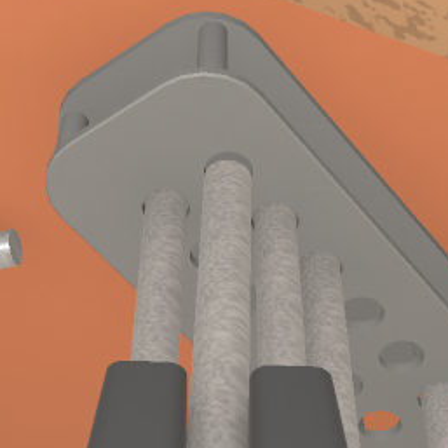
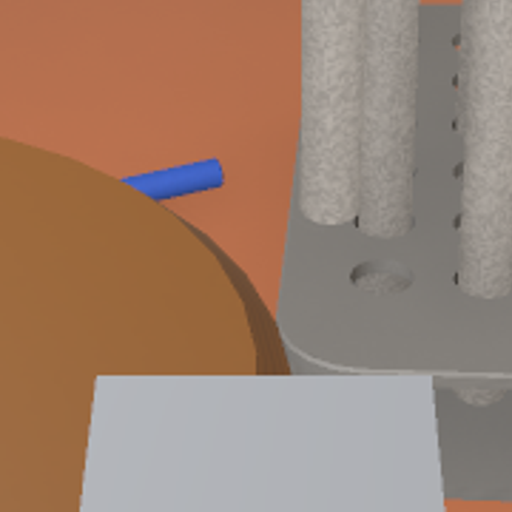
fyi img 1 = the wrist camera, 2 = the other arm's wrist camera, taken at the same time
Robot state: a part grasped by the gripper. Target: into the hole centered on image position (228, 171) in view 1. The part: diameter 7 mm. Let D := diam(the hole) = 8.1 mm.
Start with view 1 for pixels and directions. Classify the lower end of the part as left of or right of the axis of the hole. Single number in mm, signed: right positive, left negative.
0
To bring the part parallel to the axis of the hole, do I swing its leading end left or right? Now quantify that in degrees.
left, 1°
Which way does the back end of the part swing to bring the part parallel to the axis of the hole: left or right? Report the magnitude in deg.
right, 1°
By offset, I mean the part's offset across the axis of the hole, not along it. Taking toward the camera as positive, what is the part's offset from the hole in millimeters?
11 mm
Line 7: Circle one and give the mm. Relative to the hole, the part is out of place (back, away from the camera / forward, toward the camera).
Forward, toward the camera, 11 mm
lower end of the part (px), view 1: [227, 178]
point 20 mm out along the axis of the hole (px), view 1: [228, 253]
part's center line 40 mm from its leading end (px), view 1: [220, 385]
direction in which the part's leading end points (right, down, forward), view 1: [0.07, -0.53, 0.85]
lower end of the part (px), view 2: [330, 207]
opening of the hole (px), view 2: [382, 276]
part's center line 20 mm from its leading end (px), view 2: [333, 56]
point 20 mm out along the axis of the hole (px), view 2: [385, 139]
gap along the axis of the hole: 15 mm
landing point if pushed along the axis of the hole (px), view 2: [329, 314]
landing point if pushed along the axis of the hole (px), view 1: [228, 119]
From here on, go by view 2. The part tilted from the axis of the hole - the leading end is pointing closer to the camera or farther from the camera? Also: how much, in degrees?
farther, 1°
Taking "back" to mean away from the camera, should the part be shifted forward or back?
back
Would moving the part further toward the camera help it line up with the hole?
No
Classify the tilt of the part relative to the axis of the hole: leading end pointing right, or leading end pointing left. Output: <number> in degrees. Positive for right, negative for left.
-1
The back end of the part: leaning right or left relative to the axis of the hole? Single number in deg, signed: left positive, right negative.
-1
